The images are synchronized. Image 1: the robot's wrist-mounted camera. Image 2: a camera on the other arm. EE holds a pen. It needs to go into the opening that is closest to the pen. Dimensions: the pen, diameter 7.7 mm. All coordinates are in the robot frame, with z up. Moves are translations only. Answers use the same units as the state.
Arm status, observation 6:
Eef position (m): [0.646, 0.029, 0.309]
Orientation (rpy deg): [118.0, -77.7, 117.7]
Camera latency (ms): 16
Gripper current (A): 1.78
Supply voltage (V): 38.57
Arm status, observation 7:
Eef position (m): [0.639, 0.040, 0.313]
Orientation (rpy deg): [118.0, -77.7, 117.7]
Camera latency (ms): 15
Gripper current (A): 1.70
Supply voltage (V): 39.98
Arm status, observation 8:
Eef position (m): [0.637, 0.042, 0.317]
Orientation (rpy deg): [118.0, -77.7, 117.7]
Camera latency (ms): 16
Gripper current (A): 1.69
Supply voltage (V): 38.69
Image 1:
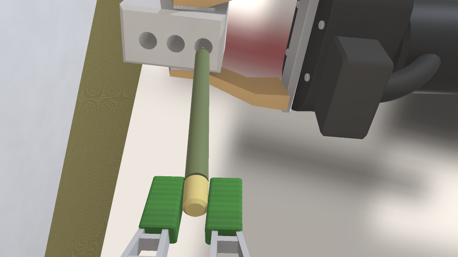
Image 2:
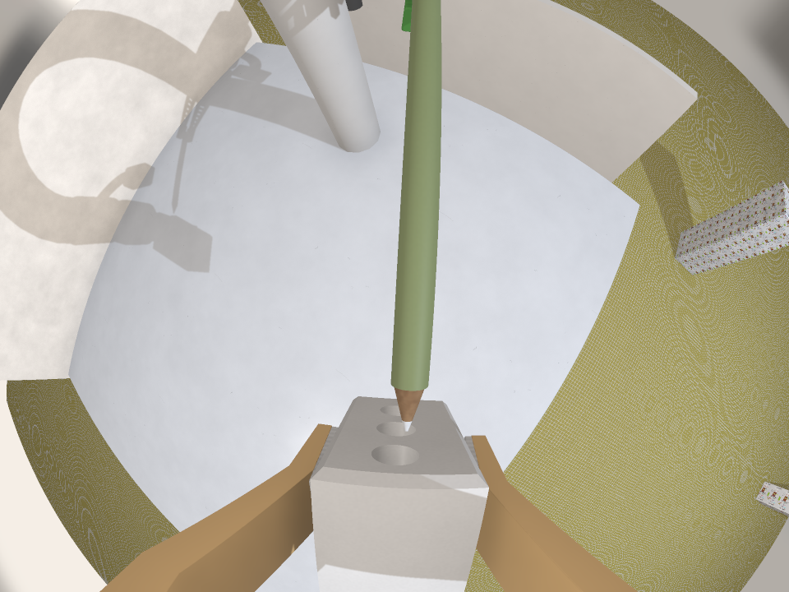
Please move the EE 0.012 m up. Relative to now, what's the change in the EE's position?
[0.000, 0.000, 0.012]
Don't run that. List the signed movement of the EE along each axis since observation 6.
[-0.009, 0.013, 0.008]
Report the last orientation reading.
[118.0, -77.7, 117.7]
